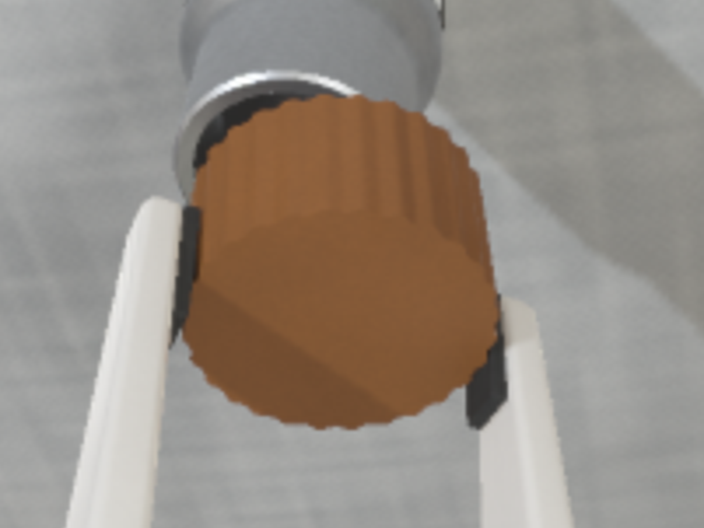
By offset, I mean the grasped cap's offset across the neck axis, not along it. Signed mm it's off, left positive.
-5.7 mm
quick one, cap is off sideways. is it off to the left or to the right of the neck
to the right
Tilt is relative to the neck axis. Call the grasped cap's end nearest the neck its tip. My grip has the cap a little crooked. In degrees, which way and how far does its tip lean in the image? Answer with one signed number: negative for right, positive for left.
5.8°
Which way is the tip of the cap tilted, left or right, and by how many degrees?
Left, 5.8 degrees
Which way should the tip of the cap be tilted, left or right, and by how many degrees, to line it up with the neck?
Right, 5.8 degrees
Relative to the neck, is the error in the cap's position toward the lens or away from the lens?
Away from the lens
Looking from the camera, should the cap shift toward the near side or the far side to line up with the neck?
Near side
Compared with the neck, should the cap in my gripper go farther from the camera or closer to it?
It should go closer to the camera.
